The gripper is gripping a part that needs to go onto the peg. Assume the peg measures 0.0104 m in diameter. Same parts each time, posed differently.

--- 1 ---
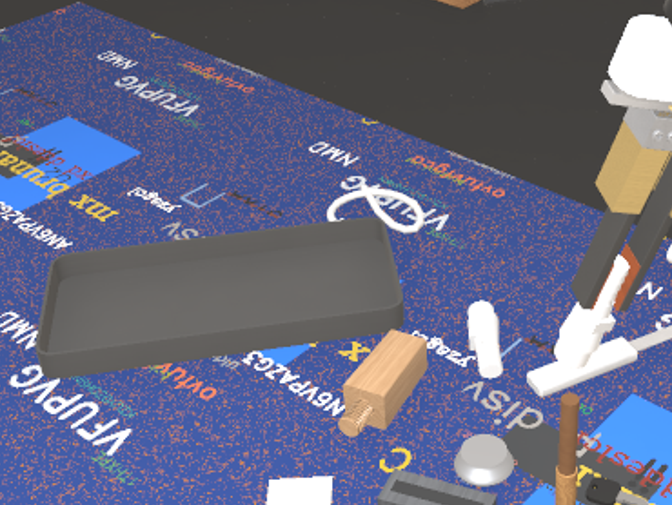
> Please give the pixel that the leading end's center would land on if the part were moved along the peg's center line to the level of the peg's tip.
(568, 397)

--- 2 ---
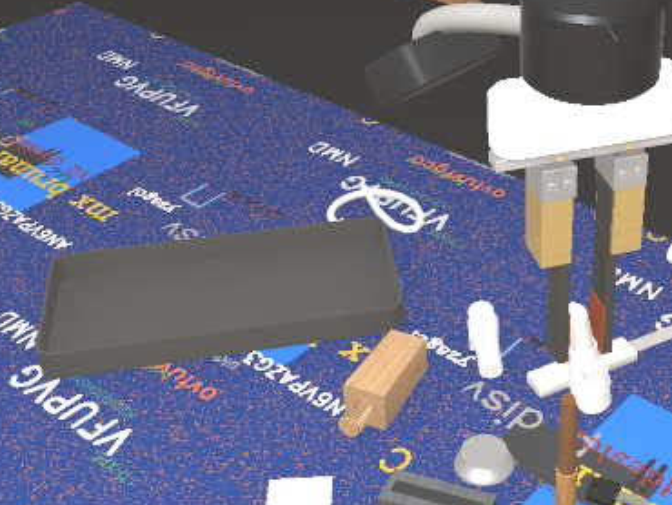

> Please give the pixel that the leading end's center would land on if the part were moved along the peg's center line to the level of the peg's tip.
(593, 404)

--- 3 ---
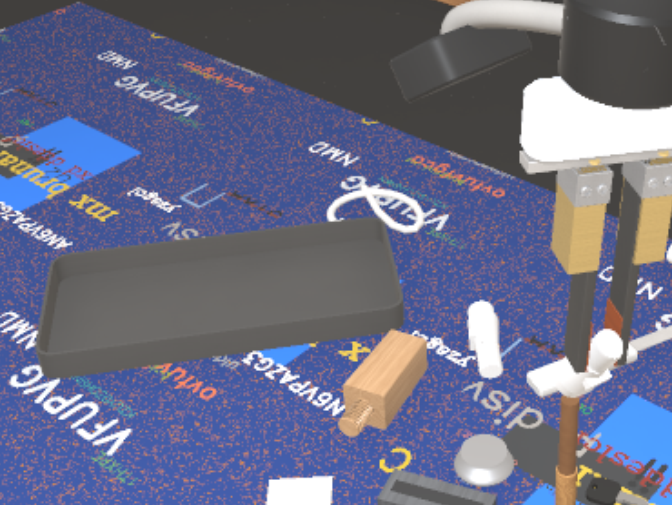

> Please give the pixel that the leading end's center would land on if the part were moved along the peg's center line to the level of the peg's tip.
(570, 399)

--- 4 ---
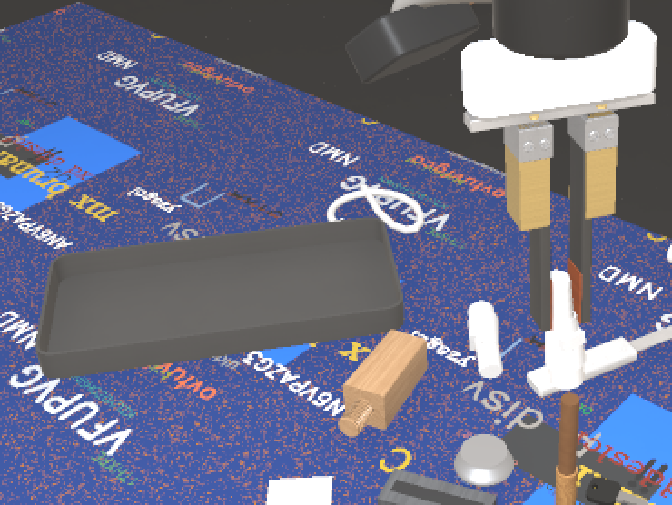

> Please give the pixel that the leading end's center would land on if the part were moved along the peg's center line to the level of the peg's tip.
(566, 393)

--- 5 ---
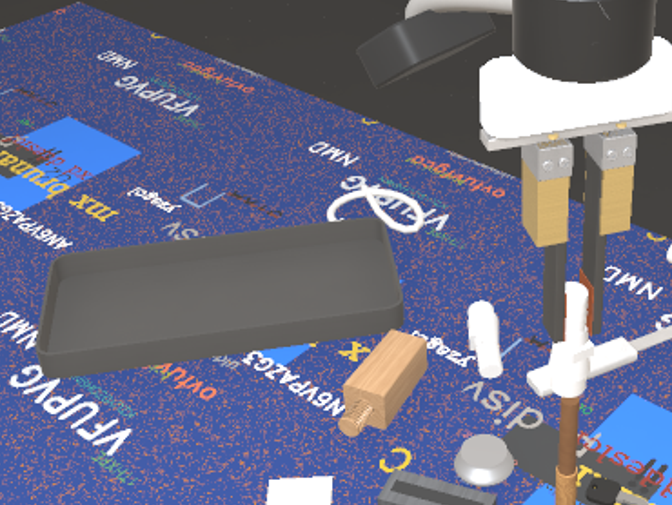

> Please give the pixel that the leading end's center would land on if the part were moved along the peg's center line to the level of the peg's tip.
(567, 399)

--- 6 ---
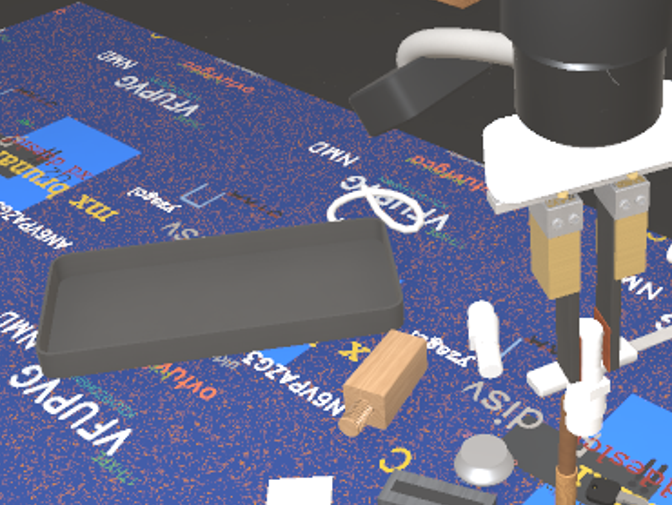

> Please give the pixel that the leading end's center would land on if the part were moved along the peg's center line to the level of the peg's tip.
(583, 425)

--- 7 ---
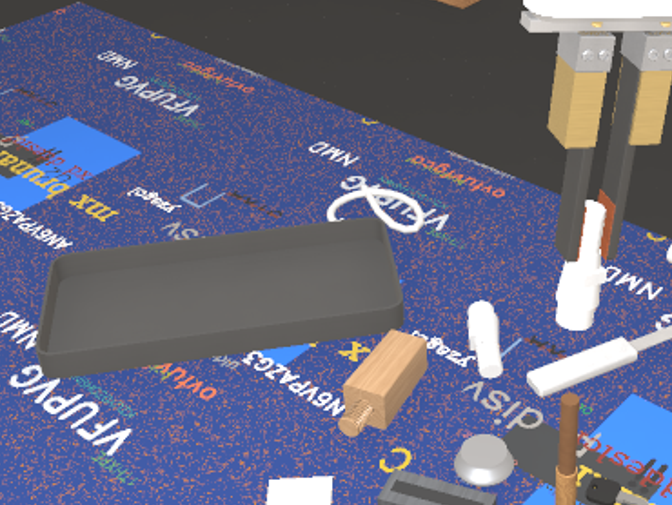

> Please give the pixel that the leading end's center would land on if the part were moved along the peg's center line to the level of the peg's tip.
(570, 405)

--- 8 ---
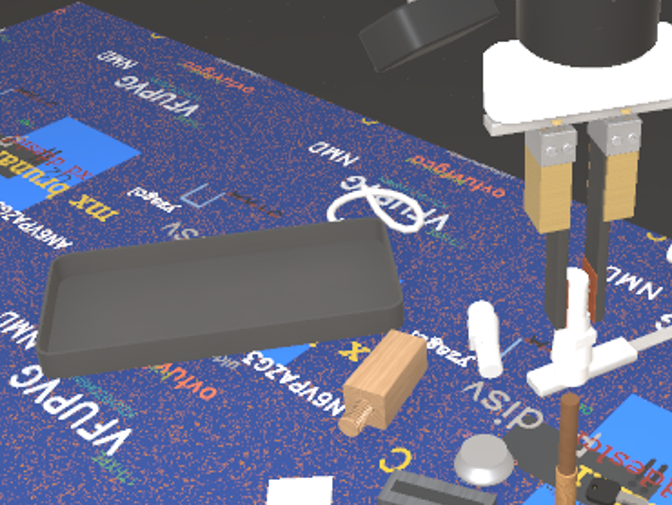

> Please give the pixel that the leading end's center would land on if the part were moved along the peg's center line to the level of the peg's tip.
(570, 399)
